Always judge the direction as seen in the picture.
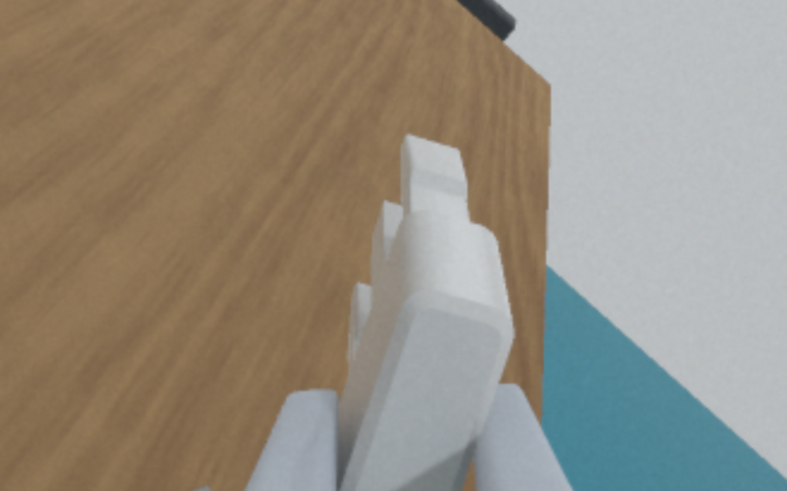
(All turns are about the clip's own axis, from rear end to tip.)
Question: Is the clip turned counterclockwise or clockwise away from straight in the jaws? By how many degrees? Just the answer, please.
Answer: Clockwise, 19°
